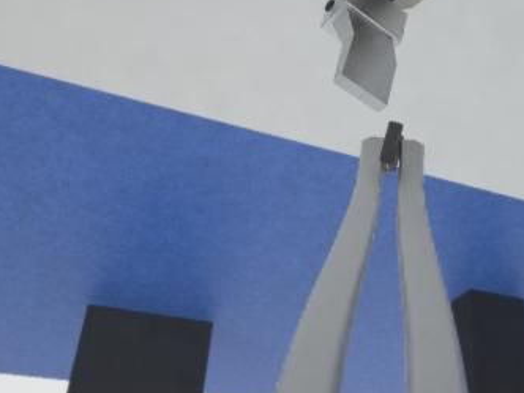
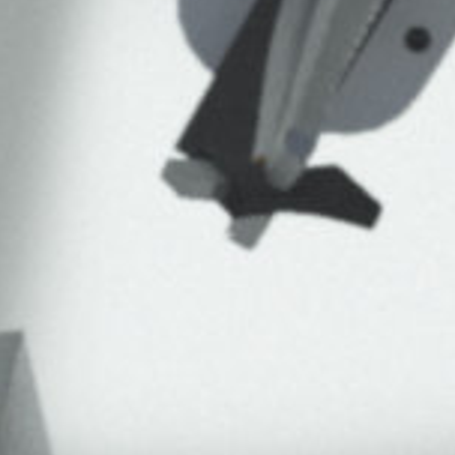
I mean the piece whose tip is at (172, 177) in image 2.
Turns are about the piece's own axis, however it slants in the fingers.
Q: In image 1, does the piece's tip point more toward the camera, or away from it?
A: Away
